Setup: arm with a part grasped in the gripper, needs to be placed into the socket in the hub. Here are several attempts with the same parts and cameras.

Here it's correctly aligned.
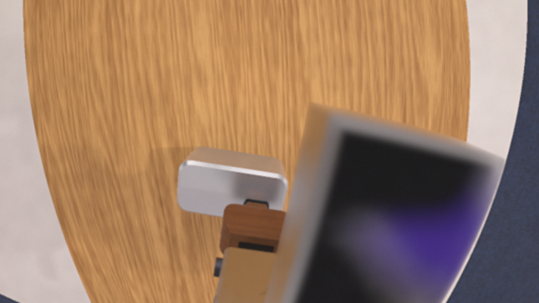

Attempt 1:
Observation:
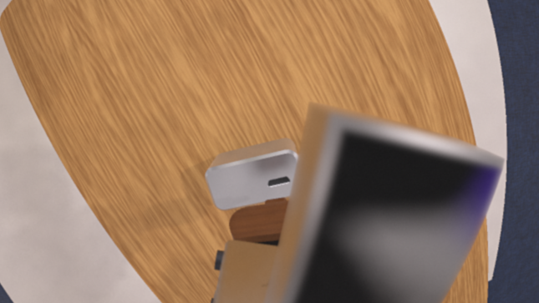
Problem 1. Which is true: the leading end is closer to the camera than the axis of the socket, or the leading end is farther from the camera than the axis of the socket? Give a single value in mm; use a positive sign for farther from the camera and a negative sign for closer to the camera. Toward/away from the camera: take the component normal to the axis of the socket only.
+0.6

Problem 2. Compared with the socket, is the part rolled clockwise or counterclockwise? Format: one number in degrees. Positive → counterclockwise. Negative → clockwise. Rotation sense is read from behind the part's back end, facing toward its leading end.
-1

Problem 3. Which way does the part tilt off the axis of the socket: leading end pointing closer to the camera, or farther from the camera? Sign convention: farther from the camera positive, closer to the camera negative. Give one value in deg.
-1

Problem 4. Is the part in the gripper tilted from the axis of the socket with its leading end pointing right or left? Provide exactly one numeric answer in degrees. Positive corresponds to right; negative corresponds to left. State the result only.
+6
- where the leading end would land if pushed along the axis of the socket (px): (275, 182)
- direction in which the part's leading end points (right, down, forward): [0.20, -0.37, 0.91]

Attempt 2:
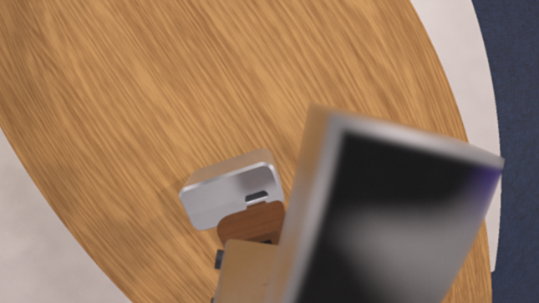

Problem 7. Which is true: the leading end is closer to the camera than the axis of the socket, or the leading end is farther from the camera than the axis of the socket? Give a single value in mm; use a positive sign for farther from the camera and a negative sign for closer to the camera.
-0.2

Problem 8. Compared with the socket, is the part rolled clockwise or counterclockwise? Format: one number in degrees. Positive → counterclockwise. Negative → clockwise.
0

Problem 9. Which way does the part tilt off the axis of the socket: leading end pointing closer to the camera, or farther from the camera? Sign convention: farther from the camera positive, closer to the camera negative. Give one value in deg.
0

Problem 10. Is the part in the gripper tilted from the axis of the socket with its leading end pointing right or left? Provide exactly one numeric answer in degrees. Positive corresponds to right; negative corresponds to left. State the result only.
0
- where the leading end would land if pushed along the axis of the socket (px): (256, 196)
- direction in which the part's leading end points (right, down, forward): [0.04, -0.34, 0.94]

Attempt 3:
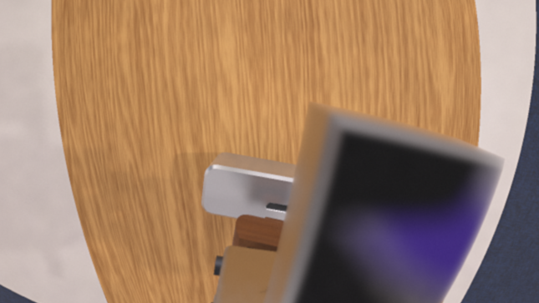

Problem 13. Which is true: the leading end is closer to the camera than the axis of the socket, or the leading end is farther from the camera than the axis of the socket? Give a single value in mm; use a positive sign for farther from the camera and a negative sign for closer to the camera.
+3.6

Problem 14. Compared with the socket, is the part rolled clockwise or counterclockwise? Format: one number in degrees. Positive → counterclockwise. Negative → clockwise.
0

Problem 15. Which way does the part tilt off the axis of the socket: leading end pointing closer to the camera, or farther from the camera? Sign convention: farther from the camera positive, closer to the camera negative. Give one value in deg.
+6

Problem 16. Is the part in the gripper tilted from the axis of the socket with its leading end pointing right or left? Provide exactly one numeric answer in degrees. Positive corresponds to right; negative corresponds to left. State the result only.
+6
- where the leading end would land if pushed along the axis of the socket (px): (274, 213)
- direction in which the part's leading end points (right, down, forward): [0.20, -0.21, 0.96]

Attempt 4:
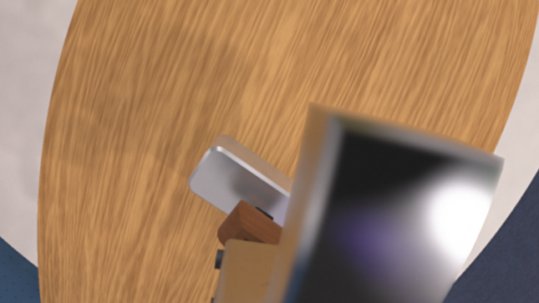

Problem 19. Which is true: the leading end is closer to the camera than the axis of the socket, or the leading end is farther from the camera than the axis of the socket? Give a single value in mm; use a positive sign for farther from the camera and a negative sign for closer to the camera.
-2.4

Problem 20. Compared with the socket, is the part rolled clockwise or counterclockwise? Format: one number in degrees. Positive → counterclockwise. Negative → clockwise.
-1

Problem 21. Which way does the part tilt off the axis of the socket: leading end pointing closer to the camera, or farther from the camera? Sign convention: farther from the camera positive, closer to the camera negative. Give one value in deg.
+3

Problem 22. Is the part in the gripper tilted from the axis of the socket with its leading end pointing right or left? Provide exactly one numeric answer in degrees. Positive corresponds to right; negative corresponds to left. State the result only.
0
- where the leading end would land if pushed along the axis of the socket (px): (256, 211)
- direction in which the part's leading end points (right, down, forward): [0.04, -0.28, 0.96]

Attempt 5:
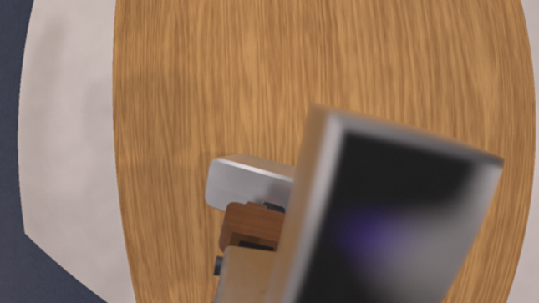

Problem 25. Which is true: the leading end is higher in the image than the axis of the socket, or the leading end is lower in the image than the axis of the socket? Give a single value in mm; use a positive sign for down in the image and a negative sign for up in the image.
-1.2

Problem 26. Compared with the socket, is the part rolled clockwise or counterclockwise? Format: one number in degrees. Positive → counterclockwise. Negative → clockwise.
-5

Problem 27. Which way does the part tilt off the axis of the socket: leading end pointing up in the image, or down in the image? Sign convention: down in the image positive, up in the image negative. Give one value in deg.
-10

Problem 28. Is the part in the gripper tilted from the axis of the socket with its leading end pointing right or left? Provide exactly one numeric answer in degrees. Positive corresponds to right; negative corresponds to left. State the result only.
-23
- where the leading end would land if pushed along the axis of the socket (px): (258, 203)
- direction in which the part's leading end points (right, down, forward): [0.04, -0.33, 0.94]

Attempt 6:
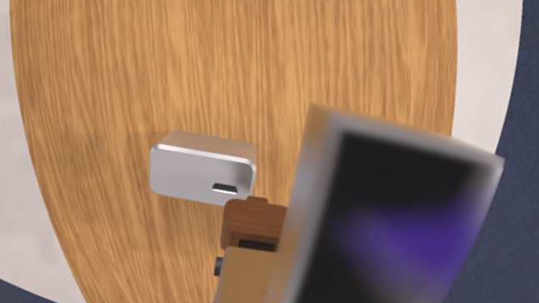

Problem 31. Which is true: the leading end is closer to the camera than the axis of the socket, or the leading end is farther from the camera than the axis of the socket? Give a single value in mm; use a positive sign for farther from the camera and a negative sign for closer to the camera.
+1.1

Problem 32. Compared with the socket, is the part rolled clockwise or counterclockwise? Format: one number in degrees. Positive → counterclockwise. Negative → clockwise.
+1

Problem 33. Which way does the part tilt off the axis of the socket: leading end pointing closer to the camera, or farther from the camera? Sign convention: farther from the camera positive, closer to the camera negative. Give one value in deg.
0

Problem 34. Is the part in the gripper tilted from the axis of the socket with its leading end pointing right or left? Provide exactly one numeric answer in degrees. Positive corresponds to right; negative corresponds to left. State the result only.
0
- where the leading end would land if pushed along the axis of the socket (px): (257, 194)
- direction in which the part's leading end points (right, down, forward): [0.05, -0.38, 0.92]
